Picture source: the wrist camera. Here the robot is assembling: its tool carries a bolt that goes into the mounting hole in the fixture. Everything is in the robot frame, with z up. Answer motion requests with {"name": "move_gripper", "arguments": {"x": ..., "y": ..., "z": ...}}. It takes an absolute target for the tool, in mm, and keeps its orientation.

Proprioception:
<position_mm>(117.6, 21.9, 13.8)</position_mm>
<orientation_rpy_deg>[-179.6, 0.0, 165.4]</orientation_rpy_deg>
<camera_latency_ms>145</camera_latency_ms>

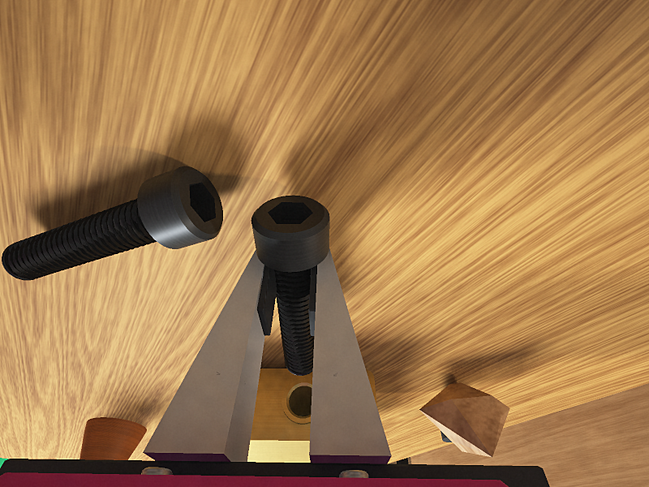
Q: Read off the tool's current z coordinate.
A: 13.8 mm

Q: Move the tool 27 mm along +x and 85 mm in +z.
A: {"name": "move_gripper", "arguments": {"x": 144.6, "y": 21.9, "z": 98.8}}
